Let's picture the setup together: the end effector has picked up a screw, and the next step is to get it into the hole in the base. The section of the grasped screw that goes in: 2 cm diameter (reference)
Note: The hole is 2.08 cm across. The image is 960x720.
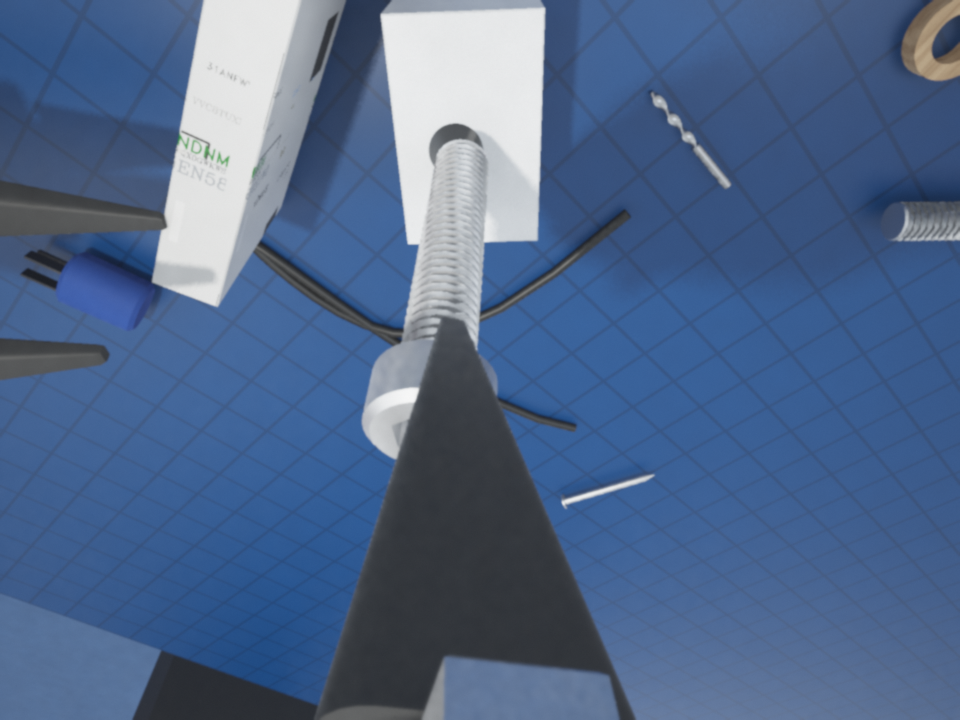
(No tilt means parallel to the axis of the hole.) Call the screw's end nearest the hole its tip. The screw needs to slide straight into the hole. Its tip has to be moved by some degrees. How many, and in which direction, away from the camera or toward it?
11 degrees, away from the camera.
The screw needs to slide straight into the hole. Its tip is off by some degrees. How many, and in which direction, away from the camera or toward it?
11 degrees, toward the camera.
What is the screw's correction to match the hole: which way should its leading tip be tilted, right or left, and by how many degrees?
Left, 2 degrees
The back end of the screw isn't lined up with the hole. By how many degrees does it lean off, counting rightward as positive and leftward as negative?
-2°
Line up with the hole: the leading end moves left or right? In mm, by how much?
2.6 mm left
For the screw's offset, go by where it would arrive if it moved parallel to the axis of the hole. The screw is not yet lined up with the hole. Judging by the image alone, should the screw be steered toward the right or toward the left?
Toward the left
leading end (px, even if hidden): [462, 163]
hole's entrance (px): [456, 151]
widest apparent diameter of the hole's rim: 56 px
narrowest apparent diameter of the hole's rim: 54 px
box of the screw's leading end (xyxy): [437, 140, 486, 185]
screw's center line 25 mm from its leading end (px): [457, 203]
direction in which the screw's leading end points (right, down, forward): [0.05, -0.75, 0.66]
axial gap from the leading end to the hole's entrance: 12.2 mm
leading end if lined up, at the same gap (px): [455, 163]
